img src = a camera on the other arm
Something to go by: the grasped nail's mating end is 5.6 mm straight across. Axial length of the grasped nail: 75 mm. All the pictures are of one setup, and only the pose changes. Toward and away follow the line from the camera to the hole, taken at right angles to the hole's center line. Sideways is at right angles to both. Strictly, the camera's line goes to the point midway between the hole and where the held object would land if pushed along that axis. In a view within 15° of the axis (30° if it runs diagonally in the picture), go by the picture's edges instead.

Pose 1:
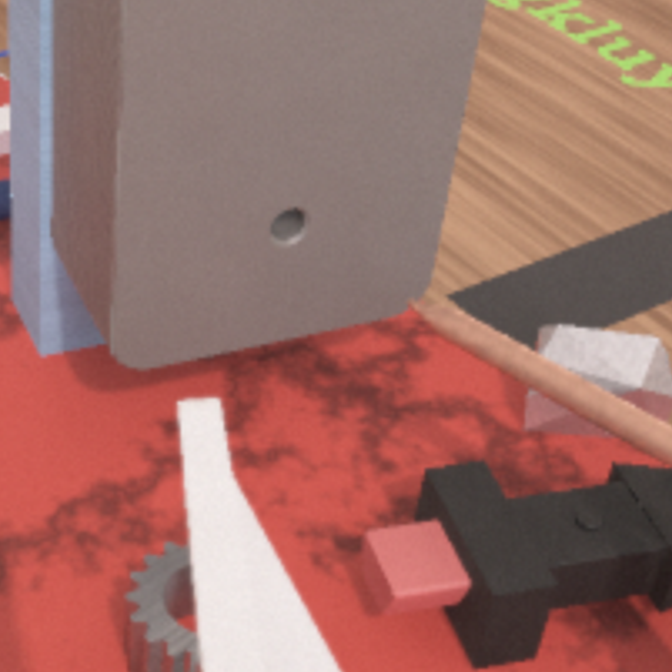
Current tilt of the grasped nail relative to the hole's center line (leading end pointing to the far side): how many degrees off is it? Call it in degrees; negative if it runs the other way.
-16
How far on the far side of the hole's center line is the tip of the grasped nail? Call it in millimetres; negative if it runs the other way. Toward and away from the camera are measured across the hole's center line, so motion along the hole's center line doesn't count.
9.1
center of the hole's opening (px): (289,227)

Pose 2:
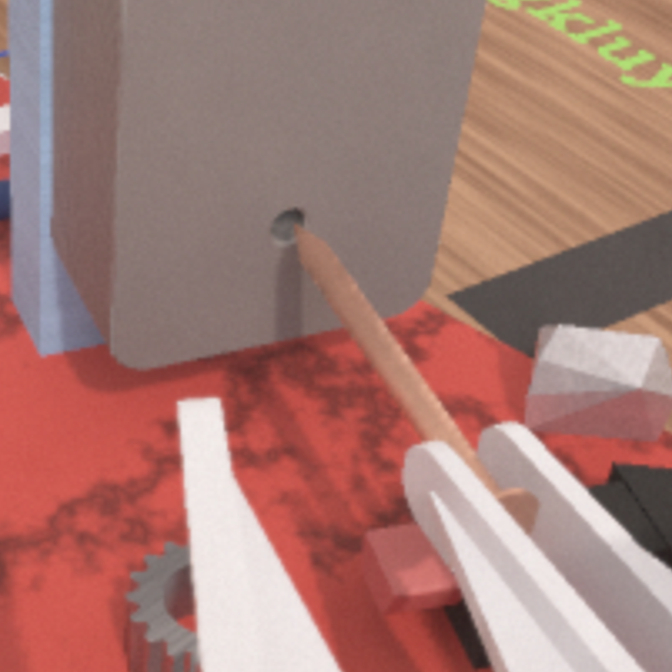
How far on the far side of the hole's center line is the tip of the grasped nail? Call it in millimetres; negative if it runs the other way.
-1.3
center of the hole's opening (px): (289,227)

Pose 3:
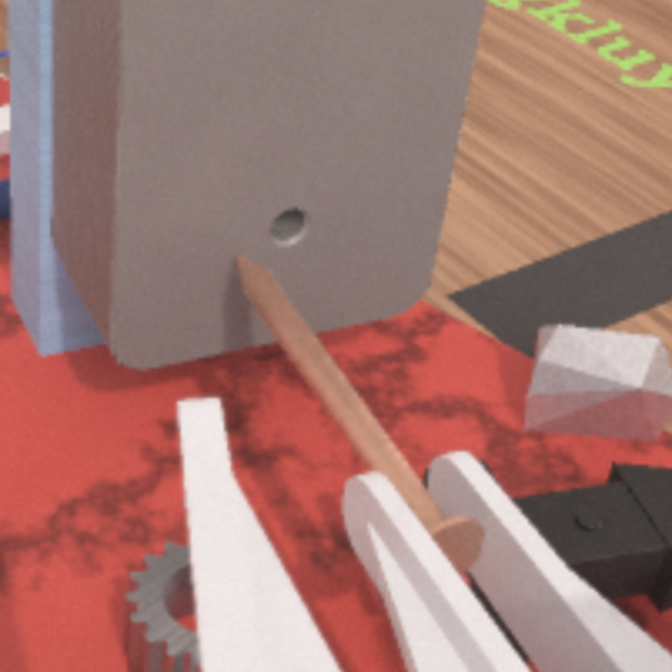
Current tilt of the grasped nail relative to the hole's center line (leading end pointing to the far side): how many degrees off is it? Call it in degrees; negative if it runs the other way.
0
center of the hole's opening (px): (289,227)

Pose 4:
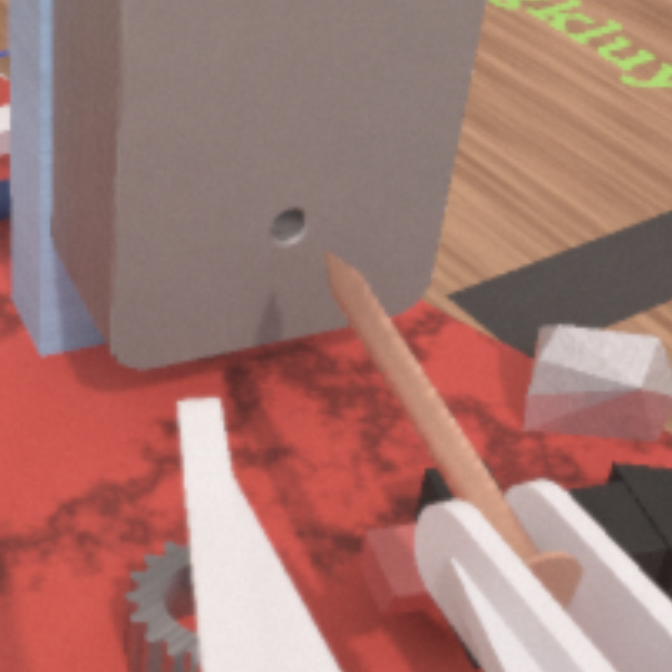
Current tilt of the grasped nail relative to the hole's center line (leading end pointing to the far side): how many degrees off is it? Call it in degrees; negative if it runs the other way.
4
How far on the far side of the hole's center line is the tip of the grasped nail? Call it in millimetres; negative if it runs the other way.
-11.5
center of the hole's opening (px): (289,227)

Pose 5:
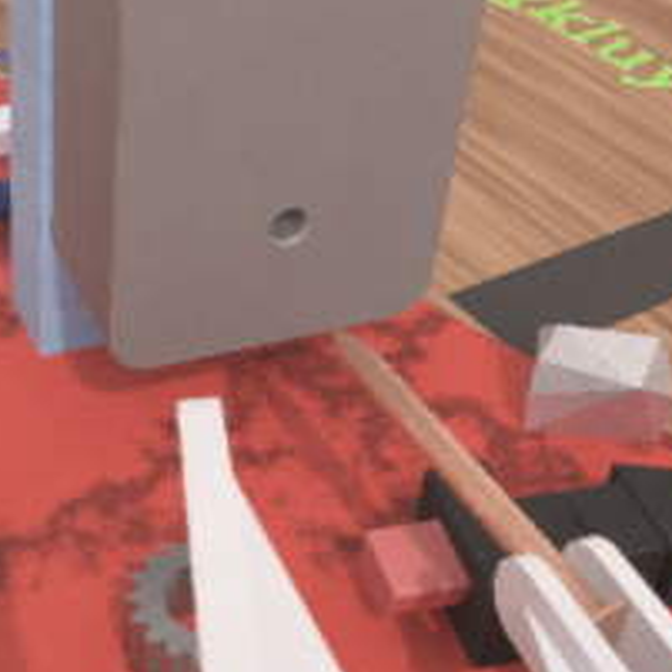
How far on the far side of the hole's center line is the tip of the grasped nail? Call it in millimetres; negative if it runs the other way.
7.8
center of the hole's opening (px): (289,227)

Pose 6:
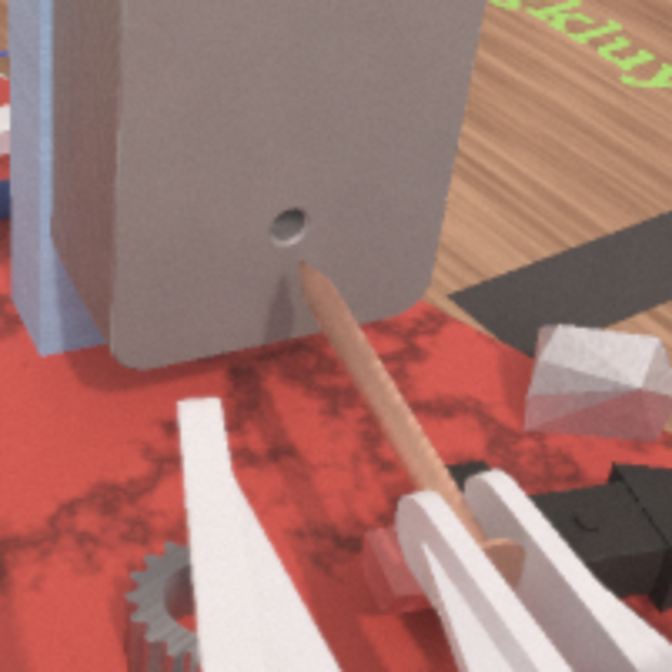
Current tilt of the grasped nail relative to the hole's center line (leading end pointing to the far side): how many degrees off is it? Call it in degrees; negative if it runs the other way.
3
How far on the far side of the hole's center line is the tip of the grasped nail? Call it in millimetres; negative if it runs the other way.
1.0
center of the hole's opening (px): (289,227)

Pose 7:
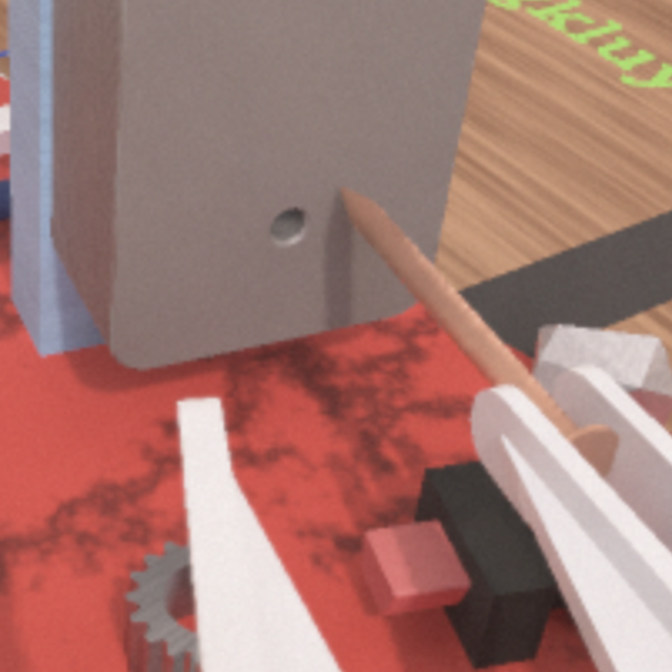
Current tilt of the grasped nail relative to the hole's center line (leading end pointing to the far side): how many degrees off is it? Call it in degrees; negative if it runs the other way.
1
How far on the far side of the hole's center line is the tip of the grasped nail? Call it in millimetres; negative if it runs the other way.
-0.6
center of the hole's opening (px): (289,227)

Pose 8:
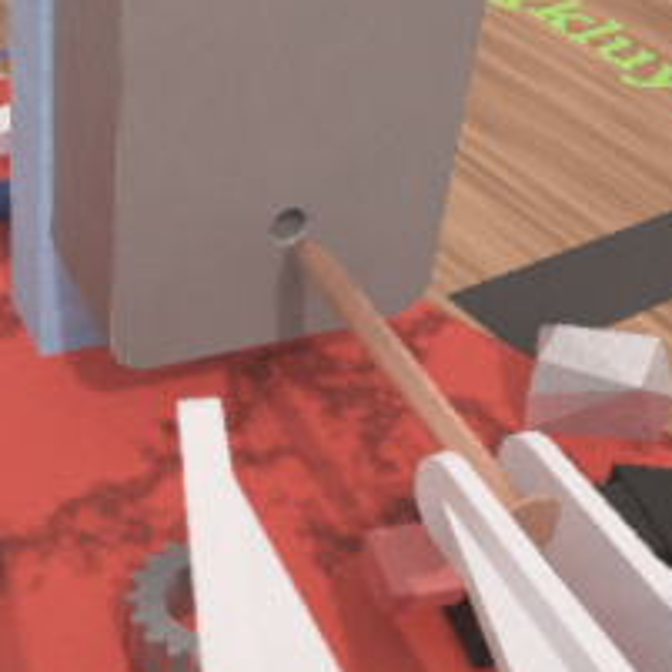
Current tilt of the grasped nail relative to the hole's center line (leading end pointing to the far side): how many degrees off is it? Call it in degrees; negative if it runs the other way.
0
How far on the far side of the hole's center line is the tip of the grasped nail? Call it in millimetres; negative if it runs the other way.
0.0
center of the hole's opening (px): (289,227)
